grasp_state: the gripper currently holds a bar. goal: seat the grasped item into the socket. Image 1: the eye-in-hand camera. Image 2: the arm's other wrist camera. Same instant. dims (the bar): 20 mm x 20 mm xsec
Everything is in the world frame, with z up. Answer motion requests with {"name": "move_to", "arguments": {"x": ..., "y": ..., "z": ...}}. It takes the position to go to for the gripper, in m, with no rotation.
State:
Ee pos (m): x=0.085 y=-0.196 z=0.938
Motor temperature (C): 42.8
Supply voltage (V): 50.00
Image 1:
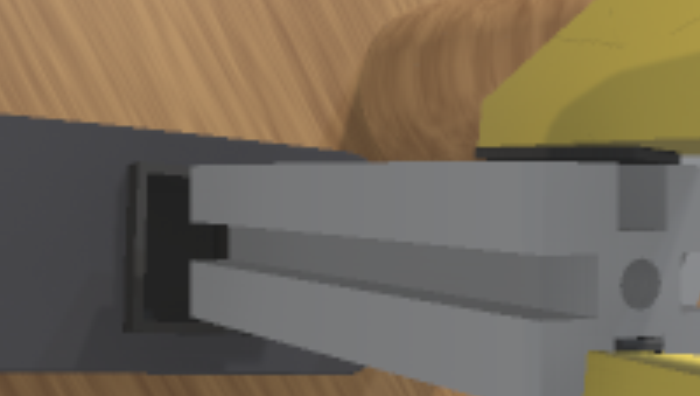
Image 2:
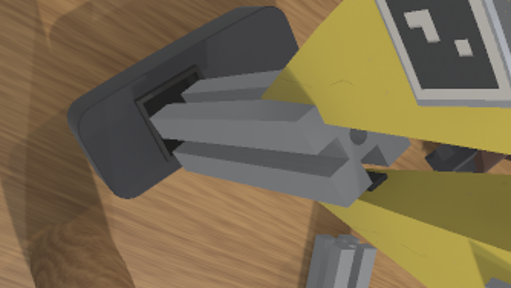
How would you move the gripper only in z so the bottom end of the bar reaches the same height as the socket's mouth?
{"name": "move_to", "arguments": {"x": 0.085, "y": -0.196, "z": 0.927}}

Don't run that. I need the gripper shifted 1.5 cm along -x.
{"name": "move_to", "arguments": {"x": 0.070, "y": -0.196, "z": 0.938}}
